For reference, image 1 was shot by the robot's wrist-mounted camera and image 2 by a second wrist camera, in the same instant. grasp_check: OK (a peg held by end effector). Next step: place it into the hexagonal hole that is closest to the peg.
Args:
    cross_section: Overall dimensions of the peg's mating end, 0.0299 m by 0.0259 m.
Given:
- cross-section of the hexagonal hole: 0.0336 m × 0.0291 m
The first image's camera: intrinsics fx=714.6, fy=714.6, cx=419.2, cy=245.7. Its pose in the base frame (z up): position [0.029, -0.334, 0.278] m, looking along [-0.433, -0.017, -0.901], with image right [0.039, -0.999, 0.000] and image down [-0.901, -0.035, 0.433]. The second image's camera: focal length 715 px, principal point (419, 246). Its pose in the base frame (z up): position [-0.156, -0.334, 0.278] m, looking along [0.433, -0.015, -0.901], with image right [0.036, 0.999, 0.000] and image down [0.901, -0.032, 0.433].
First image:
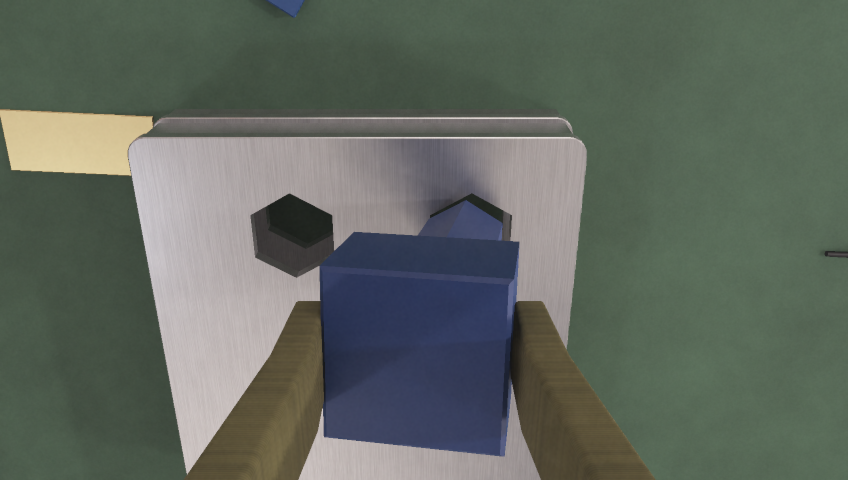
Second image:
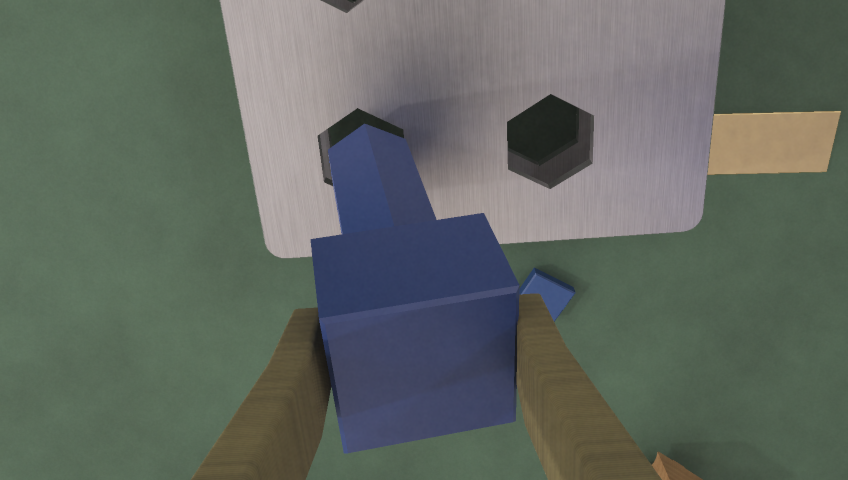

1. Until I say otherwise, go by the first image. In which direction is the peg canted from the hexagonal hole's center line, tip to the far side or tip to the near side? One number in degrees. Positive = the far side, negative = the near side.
11

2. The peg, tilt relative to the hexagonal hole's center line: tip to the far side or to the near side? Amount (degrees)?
Far side, 11°

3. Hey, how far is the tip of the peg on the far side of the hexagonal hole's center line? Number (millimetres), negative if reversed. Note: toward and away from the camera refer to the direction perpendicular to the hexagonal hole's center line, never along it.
-1.3

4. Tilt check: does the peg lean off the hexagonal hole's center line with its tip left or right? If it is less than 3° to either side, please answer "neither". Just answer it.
Right

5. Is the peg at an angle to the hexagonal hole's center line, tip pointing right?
Yes

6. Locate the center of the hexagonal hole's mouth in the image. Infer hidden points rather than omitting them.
(470, 236)

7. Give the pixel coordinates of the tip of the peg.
(464, 241)

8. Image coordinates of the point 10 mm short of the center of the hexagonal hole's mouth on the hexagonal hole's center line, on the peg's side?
(472, 248)

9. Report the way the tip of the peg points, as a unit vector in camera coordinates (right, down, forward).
[0.17, -0.27, 0.95]

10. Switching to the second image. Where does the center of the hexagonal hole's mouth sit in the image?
(362, 156)

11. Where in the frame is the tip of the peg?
(369, 164)

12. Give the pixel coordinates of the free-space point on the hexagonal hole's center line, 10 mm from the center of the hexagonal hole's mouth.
(360, 166)

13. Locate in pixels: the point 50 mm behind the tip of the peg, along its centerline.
(391, 247)

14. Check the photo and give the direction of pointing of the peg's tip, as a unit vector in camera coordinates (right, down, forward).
[-0.18, -0.56, 0.81]

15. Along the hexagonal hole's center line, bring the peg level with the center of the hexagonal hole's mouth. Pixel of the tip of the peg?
(370, 158)

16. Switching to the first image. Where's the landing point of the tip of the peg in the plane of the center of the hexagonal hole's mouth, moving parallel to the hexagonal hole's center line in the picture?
(463, 234)
